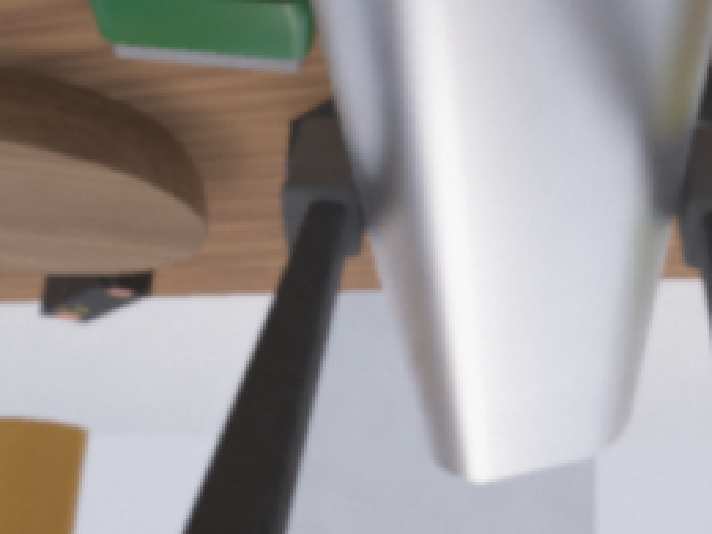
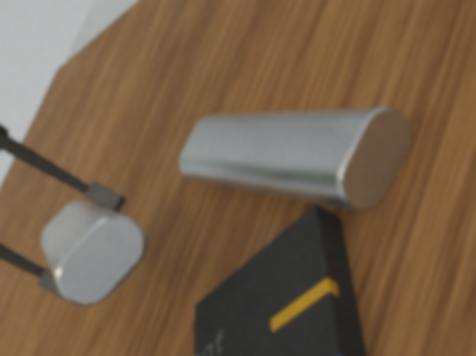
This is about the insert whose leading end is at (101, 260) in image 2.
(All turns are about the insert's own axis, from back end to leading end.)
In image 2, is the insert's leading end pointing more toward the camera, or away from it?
Toward
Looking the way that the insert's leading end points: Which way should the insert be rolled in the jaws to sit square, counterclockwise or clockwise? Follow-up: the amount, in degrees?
15° clockwise
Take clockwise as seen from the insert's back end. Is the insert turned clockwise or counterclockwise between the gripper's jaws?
Counterclockwise
